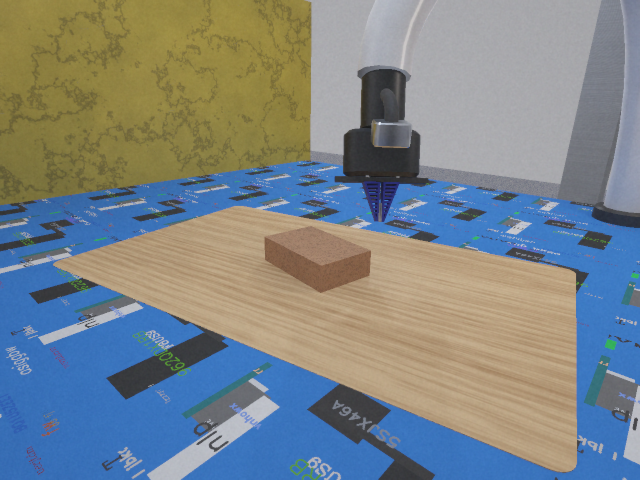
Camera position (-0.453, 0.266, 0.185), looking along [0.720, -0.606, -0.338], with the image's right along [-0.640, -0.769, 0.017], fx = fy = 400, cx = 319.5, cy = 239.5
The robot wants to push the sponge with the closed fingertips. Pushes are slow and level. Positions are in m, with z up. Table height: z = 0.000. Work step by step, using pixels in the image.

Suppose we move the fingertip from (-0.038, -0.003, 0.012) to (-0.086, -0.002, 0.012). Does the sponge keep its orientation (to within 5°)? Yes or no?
Center of mass: (315, 255)
Path: (272, 235) to (293, 246)
The line of the push goes through the center of mass.
That leaves almost no lever to turn it.
Answer: Yes
